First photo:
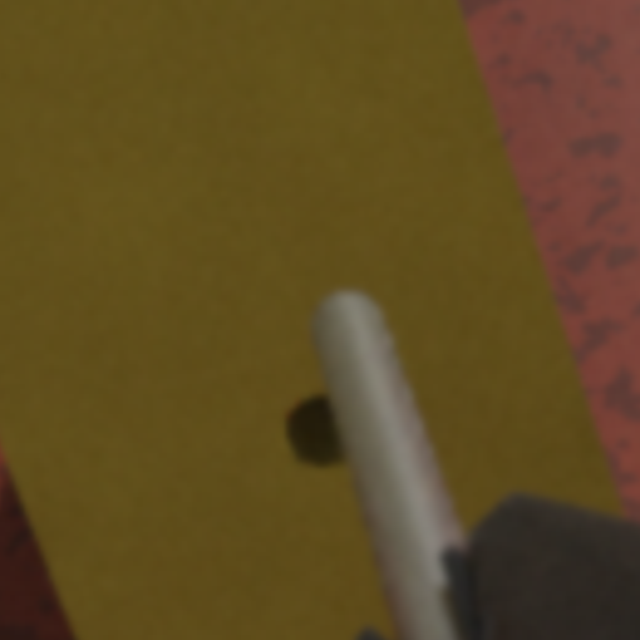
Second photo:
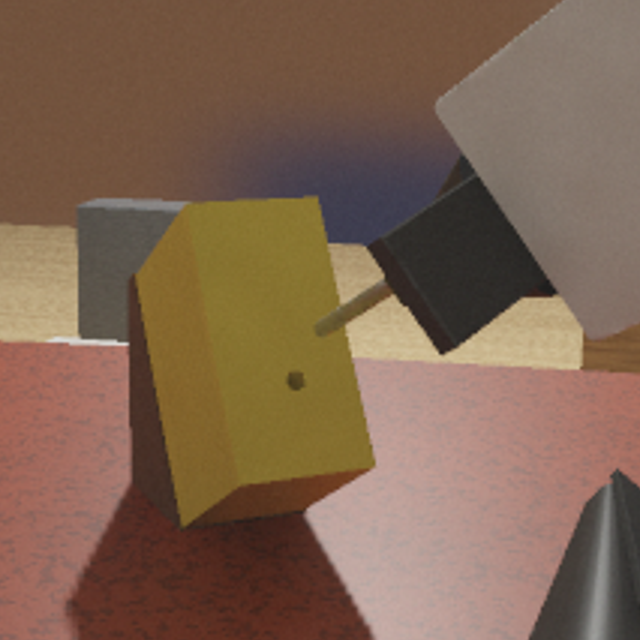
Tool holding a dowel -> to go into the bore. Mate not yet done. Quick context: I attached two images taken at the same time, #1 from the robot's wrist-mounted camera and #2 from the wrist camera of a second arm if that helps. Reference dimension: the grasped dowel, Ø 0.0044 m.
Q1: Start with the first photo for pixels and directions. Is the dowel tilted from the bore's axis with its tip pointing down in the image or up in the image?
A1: up

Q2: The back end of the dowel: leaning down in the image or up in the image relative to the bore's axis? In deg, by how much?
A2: 3 deg down

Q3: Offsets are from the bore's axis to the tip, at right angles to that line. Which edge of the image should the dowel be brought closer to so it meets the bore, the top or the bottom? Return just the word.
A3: bottom

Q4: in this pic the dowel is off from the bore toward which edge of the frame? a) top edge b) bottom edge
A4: a

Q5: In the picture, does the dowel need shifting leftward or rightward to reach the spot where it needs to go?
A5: It needs shifting leftward.

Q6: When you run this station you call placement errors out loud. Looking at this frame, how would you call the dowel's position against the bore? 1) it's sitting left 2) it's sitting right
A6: 2

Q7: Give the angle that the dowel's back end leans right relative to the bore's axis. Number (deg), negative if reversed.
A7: 3

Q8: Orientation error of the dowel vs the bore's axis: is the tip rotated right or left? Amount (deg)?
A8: 3 deg left
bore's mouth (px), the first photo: (322, 432)
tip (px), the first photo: (346, 325)
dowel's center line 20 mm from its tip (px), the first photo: (381, 432)
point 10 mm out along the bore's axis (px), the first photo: (327, 476)
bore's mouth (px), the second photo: (296, 380)
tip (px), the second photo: (321, 329)
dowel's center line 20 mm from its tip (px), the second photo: (356, 306)
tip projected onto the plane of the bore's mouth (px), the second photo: (304, 344)
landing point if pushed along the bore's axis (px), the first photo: (339, 281)

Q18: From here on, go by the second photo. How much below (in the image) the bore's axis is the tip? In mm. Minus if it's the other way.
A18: -10.0

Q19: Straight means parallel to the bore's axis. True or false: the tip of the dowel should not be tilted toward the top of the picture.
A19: True
